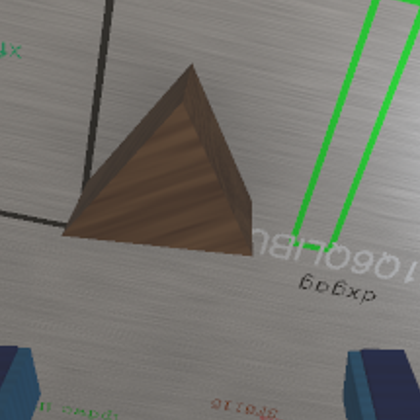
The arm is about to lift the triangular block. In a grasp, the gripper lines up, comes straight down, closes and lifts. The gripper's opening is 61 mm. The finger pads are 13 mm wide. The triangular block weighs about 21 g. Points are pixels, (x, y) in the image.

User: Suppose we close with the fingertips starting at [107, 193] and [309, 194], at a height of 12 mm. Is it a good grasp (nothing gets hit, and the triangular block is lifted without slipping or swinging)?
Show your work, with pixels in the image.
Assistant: Way in: a finger hits the triangular block at [85, 208].
Answer: No.
